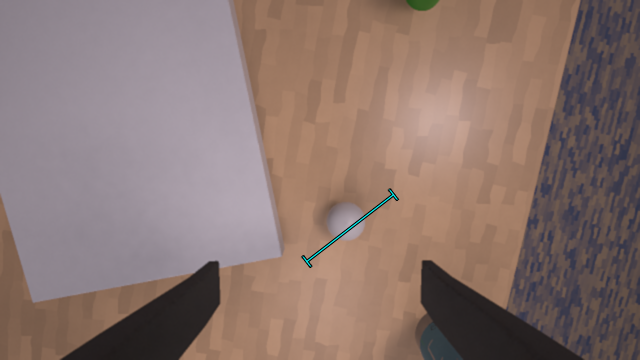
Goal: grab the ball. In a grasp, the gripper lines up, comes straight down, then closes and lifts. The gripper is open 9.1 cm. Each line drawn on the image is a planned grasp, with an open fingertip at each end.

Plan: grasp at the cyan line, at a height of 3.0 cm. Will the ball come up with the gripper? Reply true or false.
false
